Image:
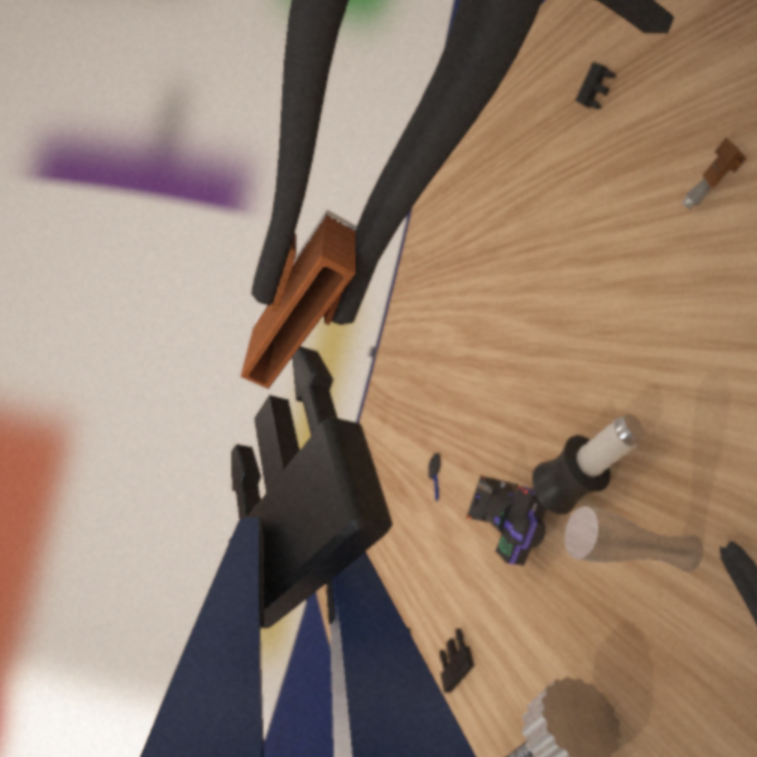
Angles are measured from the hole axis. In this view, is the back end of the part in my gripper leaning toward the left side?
No

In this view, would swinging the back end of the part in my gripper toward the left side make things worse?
No

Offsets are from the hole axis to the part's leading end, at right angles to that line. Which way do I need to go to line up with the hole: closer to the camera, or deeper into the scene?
Closer to the camera.

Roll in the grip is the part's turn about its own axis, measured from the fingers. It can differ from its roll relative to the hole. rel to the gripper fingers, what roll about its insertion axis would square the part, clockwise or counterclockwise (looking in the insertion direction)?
counterclockwise

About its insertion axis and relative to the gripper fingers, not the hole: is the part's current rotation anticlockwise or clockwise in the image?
clockwise

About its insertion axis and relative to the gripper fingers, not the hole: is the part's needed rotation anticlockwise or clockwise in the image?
anticlockwise

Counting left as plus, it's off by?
2 mm
